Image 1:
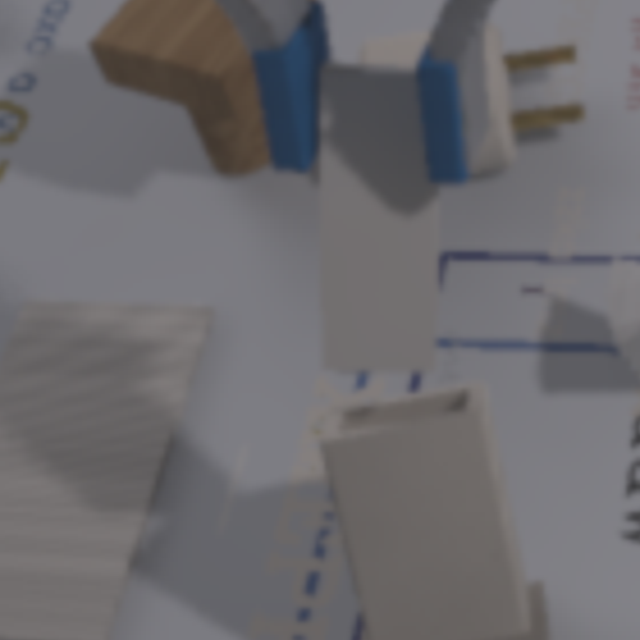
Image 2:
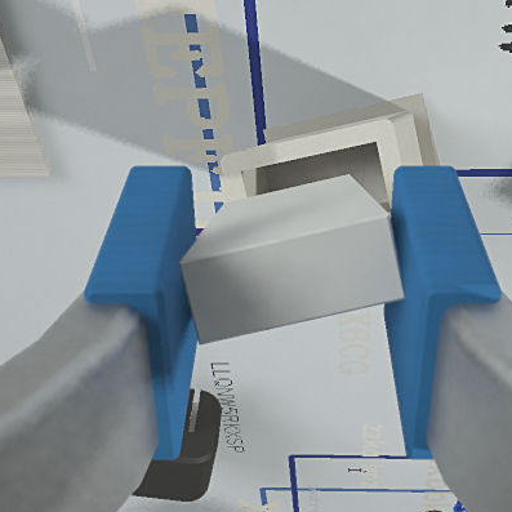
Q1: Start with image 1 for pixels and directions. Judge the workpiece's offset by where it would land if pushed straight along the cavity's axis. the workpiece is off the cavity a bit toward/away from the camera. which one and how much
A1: toward, 1.5 mm

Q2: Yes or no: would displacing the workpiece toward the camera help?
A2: No

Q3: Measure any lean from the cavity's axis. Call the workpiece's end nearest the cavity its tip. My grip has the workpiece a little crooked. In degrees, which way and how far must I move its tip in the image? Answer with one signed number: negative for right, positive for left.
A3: -12°

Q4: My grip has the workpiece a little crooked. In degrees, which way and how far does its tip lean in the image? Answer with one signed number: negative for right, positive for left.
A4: 12°

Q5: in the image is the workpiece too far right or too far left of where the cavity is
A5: too far left

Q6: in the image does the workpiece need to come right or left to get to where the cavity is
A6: right

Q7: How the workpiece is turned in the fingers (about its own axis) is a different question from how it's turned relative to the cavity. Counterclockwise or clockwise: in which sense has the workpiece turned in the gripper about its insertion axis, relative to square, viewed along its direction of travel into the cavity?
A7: Counterclockwise

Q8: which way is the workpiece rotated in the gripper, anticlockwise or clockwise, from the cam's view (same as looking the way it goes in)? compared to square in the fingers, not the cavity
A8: anticlockwise

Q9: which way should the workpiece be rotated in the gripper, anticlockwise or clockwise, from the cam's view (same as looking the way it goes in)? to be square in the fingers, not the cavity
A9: clockwise
